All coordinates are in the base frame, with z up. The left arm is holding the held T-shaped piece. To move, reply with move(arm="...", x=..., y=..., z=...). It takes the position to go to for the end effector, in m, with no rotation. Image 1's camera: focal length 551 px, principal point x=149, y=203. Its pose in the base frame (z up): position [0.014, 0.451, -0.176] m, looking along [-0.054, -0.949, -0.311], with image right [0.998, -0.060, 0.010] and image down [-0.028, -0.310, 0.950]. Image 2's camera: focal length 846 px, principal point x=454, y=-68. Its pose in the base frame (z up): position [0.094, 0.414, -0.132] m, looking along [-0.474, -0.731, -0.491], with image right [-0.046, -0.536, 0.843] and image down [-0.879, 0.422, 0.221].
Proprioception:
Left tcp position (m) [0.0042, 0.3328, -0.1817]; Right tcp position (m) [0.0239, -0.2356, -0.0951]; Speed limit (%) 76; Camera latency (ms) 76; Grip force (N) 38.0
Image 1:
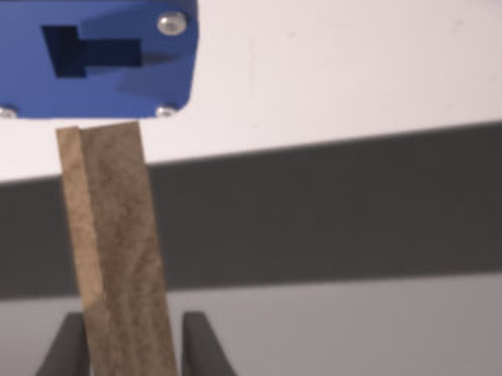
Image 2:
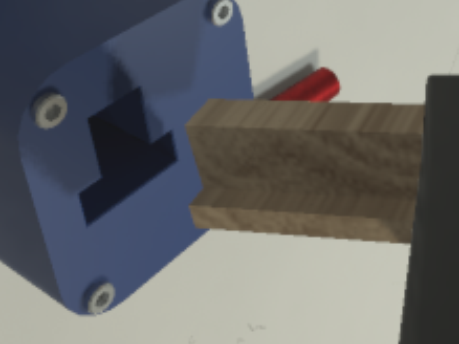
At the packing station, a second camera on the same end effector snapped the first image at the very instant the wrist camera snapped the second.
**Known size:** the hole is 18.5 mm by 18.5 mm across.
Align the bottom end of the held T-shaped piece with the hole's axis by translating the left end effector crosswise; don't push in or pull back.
move(arm="left", x=0.0041, y=0.3389, z=-0.1817)
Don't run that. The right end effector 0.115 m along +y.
move(arm="right", x=0.0239, y=-0.1206, z=-0.0951)
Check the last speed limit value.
76%
